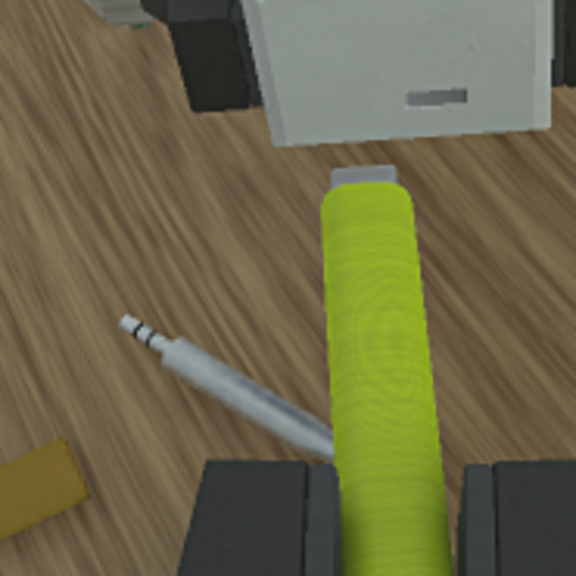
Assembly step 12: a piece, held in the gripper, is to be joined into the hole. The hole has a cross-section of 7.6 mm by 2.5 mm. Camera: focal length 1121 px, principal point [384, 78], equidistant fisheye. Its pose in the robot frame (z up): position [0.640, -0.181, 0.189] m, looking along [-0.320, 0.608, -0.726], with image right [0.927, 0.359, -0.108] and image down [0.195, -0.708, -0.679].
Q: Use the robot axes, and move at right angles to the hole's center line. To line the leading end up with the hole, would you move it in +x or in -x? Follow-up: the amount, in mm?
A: +x, 8.1 mm

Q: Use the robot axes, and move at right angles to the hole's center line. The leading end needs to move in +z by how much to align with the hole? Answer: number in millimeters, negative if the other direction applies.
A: 0.7

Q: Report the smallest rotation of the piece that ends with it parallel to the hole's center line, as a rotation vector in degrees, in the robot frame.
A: [12, 5, -5]

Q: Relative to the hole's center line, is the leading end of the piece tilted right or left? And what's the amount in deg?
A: Left, 4 degrees

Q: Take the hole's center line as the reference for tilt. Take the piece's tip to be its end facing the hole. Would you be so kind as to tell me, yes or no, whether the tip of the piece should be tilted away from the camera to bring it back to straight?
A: No

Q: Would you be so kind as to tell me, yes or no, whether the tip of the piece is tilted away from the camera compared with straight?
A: Yes

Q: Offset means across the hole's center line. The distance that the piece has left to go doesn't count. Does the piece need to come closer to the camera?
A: Yes.

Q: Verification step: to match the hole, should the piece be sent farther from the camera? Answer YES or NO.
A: NO

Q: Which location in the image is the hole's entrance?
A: [436, 98]

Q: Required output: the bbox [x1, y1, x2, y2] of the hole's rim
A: [404, 89, 467, 107]

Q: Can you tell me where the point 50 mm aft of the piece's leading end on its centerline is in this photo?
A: [392, 517]

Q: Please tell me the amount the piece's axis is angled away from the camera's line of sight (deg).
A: 34 degrees

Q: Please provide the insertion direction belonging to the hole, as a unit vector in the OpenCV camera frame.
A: [0.00, -0.67, 0.74]

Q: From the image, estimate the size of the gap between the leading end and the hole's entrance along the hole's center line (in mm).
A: 10.9 mm

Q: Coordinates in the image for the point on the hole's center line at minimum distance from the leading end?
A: [439, 164]

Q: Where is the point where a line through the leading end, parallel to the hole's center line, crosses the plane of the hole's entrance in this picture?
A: [364, 108]

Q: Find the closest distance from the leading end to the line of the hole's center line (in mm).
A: 8.8 mm
